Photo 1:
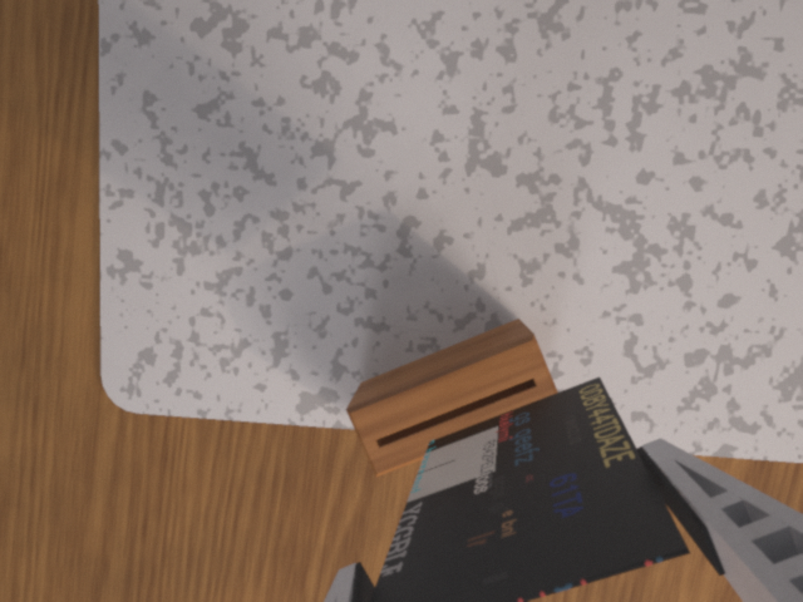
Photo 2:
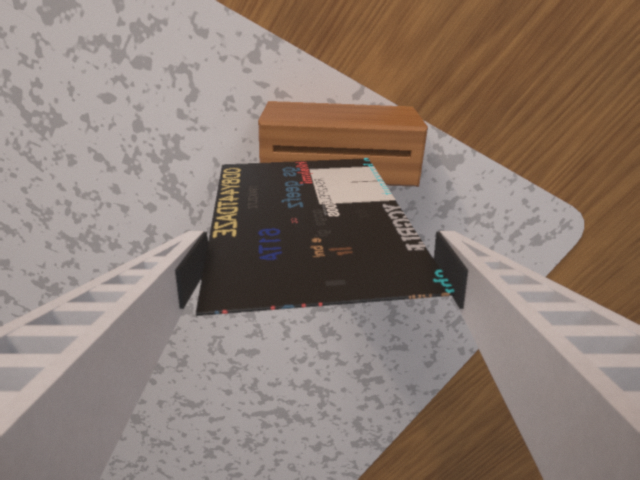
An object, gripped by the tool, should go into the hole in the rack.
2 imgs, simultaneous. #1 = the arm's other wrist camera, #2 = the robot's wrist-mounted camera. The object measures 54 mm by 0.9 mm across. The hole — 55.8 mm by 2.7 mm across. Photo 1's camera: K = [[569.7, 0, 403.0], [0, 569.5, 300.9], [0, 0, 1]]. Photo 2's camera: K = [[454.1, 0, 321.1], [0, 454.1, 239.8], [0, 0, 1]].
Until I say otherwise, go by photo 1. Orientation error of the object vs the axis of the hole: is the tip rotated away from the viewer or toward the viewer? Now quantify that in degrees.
Toward, 1°

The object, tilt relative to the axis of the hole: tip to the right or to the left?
Right

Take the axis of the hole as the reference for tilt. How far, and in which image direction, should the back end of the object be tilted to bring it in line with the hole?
8° to the right

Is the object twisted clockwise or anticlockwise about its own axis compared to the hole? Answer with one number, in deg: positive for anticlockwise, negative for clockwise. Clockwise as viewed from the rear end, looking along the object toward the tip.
2

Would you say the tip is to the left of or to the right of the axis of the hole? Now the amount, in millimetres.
Right, 17.4 mm

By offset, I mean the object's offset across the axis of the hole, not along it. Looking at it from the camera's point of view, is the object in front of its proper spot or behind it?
front

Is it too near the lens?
Yes
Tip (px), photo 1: (512, 411)
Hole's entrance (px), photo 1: (454, 413)
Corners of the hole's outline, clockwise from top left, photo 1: (375, 440), (533, 378), (536, 385), (378, 447)
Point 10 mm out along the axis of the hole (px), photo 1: (455, 423)
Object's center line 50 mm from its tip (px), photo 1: (510, 491)
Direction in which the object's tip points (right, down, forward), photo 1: [0.19, -0.15, 0.97]
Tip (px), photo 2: (296, 162)
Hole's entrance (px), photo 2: (342, 151)
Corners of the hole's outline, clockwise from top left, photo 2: (272, 145), (411, 150), (410, 157), (272, 152)
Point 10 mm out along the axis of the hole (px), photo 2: (343, 159)
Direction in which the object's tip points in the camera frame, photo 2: [-0.13, -0.49, 0.86]
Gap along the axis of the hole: 16.9 mm
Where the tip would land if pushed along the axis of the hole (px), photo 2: (298, 148)
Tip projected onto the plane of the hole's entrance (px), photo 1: (505, 395)

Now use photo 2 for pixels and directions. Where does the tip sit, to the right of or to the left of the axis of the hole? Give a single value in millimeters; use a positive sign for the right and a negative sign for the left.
-17.5

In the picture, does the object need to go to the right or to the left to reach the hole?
It needs to go to the right.
